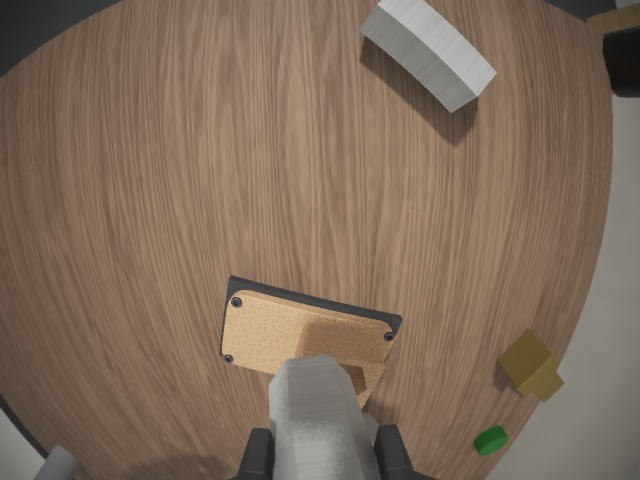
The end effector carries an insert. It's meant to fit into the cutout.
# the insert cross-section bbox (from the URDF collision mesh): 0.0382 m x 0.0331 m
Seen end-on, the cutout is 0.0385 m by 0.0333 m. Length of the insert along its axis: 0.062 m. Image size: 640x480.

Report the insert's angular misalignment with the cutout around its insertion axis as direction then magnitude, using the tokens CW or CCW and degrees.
CCW 17

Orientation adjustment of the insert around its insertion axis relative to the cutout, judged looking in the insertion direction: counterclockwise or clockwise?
clockwise

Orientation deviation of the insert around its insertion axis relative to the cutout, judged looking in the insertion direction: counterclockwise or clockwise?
counterclockwise

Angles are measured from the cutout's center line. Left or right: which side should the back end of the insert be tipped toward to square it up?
Left

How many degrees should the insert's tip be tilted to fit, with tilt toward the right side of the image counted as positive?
8°

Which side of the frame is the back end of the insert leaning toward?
Right

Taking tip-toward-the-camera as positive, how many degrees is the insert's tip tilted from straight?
3 degrees

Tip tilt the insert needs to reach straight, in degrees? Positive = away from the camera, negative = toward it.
+3°

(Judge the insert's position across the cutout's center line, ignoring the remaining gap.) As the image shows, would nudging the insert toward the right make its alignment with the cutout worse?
No

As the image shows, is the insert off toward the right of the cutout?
No

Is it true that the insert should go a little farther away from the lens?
Yes
